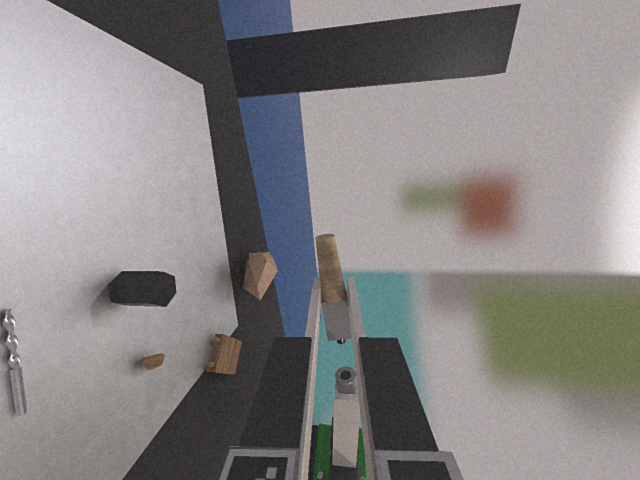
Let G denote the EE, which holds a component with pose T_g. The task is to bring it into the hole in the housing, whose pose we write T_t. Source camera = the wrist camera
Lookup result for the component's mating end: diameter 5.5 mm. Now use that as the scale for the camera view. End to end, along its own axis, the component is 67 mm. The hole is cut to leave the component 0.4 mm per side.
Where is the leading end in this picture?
(341, 341)
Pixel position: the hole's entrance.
(345, 374)
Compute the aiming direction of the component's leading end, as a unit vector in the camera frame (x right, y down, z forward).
[0.16, 0.95, 0.28]
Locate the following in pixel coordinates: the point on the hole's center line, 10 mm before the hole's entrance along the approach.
(343, 360)
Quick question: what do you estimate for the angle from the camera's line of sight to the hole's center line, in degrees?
44°
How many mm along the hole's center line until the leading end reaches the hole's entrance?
9.0 mm
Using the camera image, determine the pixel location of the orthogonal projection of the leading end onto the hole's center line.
(343, 362)
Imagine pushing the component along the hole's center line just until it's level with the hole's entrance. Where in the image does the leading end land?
(343, 353)
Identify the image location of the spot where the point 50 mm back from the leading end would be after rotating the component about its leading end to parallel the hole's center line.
(329, 267)
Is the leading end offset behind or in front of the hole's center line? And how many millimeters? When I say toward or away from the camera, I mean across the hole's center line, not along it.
Behind, 16.3 mm
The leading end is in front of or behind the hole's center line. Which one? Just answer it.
Behind
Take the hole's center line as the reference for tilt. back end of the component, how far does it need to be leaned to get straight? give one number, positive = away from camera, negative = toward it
-3°
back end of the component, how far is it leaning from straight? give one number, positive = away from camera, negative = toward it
+3°
